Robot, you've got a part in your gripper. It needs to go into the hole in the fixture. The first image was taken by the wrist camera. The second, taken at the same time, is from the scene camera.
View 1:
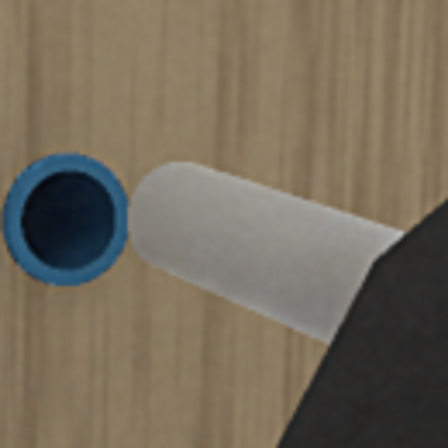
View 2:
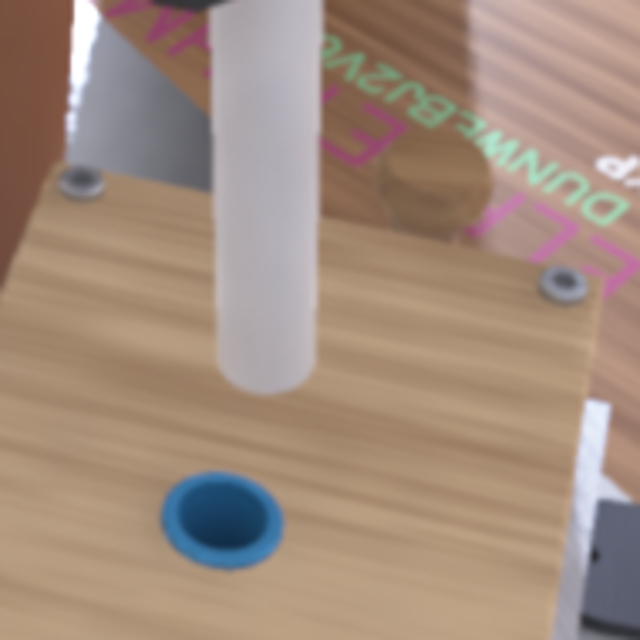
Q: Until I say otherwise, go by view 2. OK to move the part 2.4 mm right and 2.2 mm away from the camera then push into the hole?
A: No. That move goes the wrong way. Swing the part's rear end 5 deg right and 4 deg away from the camera, pivoting on its tip. Move the part 2.4 mm left and 2.2 mm away from the camera. Then guide it straight in.
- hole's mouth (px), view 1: (68, 220)
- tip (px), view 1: (177, 216)
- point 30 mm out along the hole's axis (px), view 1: (155, 241)
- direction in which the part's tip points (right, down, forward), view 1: [-0.34, -0.28, 0.90]
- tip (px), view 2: (265, 357)
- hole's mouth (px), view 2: (222, 515)
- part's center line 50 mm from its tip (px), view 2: (265, 35)
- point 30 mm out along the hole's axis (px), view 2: (245, 346)
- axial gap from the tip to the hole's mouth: 31.0 mm
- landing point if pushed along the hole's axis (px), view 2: (240, 532)
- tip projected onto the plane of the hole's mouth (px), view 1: (85, 197)
